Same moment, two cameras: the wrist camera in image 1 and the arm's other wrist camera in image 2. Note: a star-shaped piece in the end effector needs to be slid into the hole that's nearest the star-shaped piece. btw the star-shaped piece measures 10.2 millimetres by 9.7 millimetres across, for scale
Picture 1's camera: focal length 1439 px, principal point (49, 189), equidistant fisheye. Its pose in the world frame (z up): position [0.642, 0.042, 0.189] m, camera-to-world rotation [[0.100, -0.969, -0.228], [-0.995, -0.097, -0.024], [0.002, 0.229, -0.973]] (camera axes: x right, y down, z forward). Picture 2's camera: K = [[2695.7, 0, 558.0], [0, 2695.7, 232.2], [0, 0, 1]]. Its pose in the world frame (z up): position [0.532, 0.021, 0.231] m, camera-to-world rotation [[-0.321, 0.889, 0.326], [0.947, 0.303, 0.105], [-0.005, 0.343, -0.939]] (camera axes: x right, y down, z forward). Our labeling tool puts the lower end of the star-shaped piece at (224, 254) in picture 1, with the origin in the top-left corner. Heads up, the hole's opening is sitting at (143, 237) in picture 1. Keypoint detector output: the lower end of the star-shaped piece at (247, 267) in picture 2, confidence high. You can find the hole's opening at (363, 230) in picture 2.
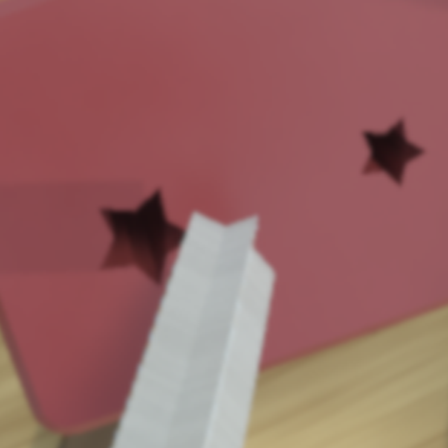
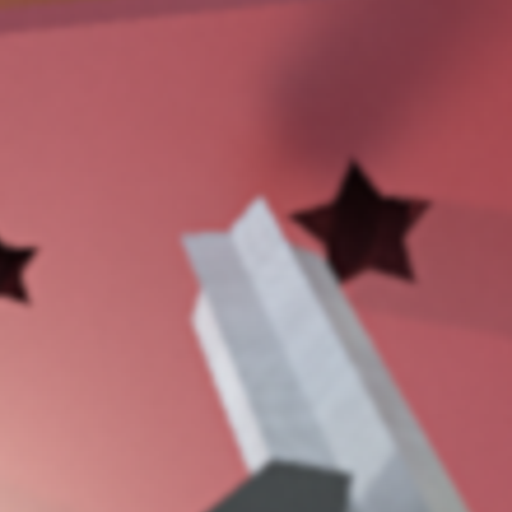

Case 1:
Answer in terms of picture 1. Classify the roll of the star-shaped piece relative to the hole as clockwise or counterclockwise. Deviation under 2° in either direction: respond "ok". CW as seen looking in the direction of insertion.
clockwise
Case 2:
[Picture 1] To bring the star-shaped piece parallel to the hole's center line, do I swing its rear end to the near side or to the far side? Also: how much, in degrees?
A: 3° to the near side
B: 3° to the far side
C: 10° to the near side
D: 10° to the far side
A
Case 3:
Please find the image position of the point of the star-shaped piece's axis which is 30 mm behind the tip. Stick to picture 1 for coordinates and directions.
(186, 398)
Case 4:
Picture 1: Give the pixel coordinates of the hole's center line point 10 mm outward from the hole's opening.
(149, 264)
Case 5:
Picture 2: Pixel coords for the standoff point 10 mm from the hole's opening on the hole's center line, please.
(352, 278)
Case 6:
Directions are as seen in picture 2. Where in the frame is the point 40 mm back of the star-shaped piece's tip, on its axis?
(334, 453)
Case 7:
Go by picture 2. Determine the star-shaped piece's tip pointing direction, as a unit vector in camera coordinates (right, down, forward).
[-0.23, -0.26, 0.94]
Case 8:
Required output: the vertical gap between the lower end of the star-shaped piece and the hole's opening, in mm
10.0 mm
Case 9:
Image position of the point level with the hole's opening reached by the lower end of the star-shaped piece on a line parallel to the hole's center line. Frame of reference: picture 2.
(262, 220)
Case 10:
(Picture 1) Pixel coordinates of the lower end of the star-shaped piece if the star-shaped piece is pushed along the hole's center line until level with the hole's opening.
(213, 229)
